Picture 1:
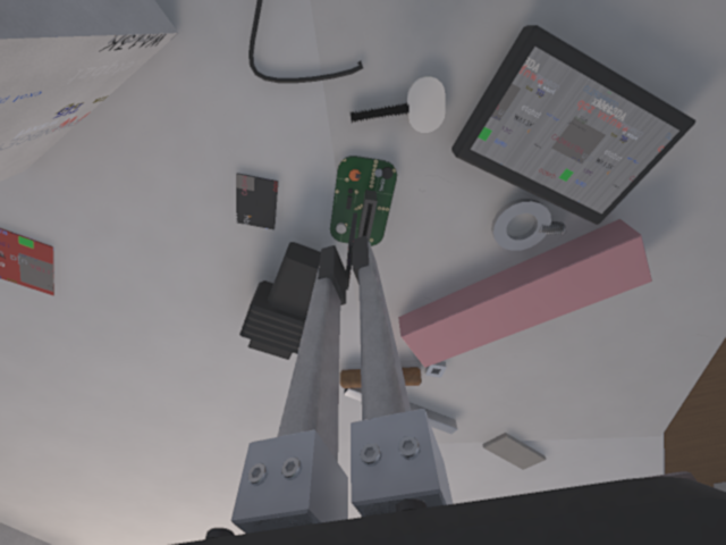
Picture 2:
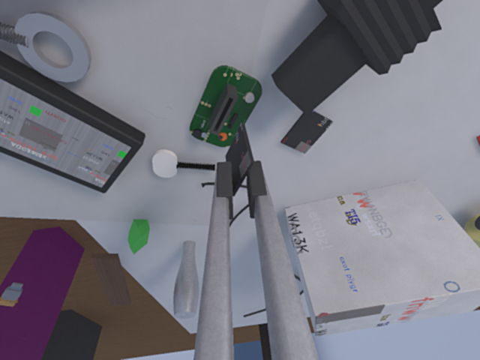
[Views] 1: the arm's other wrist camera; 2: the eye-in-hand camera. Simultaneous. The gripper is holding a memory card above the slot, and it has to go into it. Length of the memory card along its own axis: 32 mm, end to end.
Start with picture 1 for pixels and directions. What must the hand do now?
Tilt the memory card's tail end 2° right, pivoting on its leading end. Twist it 4° clockwise, as seen from its tail end. Move the memory card 7 mm right and 3 mm farther from the camera. Then slide it straight in.
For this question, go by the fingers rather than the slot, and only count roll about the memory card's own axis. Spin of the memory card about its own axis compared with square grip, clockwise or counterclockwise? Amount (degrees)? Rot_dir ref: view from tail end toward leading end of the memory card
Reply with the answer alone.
23° clockwise
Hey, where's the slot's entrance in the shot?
(366,223)
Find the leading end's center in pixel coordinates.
(353,233)
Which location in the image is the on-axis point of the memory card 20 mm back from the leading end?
(350,254)
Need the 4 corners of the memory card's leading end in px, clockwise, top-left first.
(353,212), (357,213), (353,253), (349,253)
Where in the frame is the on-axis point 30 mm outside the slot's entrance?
(367,251)
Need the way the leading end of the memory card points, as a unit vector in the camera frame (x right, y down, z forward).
[0.08, -0.55, 0.83]
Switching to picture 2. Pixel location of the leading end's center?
(234,140)
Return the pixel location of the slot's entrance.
(222,115)
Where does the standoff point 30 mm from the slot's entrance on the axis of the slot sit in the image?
(225,145)
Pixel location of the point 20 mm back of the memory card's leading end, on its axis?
(238,163)
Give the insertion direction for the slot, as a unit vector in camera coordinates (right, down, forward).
[-0.09, -0.70, 0.71]
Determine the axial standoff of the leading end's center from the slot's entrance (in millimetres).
19
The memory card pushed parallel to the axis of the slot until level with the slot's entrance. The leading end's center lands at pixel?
(232,123)
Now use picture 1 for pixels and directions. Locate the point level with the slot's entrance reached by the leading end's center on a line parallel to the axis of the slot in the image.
(354,217)
